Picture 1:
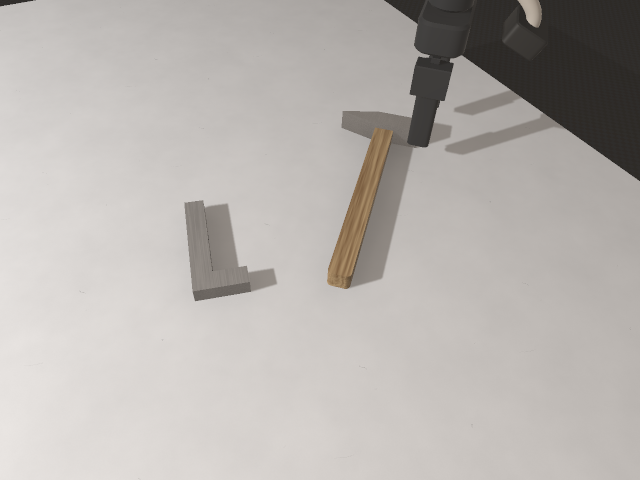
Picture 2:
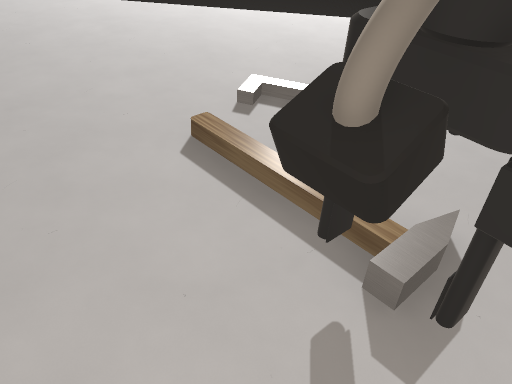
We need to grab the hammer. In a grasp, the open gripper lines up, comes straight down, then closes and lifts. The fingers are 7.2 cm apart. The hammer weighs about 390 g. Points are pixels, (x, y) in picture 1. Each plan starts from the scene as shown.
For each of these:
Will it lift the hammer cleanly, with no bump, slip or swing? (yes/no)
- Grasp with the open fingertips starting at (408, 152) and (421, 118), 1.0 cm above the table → yes
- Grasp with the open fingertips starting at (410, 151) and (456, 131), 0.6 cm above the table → no
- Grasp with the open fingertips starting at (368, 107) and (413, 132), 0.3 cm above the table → no
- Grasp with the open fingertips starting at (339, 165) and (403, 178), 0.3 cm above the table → yes
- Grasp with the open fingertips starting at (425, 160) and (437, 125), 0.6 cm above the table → no
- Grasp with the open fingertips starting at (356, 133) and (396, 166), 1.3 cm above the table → yes
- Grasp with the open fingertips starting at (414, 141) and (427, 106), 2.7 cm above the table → no
